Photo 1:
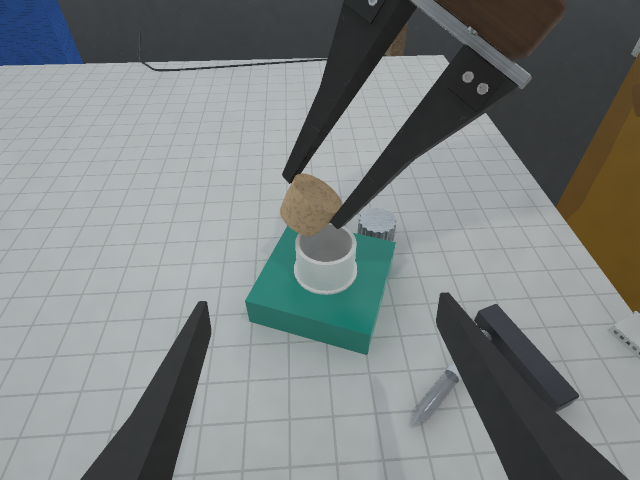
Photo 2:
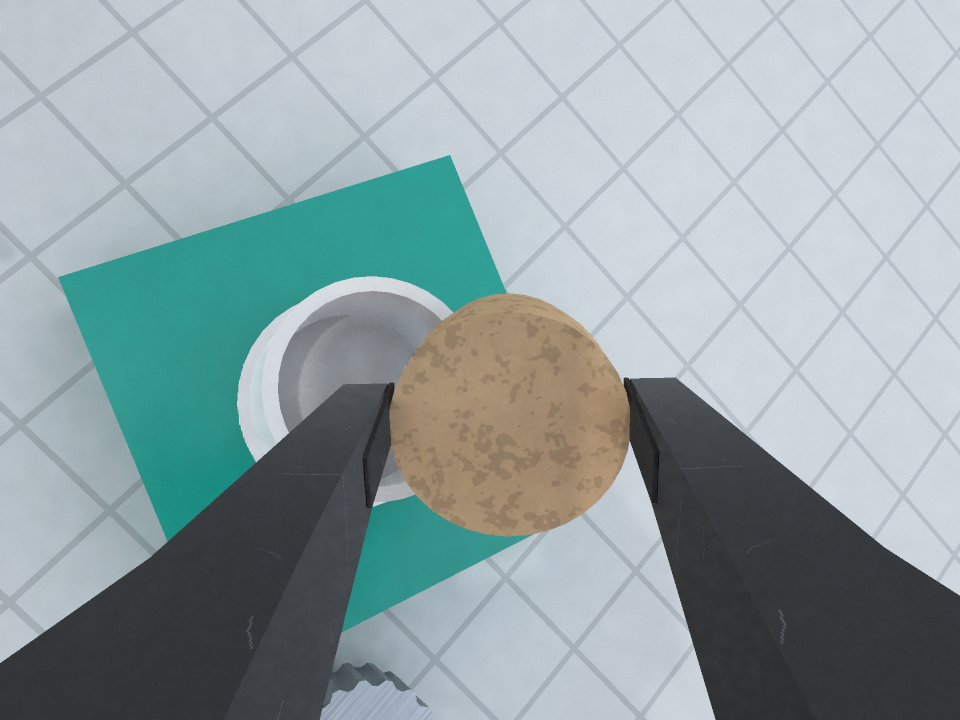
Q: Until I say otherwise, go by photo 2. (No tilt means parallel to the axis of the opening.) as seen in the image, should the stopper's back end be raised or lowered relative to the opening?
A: it should be raised.
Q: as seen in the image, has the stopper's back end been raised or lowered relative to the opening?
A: it's been lowered.
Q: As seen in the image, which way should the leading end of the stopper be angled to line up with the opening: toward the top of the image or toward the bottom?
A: bottom
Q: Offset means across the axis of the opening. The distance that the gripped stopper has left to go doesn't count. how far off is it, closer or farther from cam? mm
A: farther, 19.4 mm
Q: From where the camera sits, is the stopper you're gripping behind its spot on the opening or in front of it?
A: Behind
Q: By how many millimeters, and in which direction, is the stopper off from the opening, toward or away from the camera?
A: 19.4 mm away from the camera
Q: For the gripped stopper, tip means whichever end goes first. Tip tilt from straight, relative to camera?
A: 28.6° away from the camera.
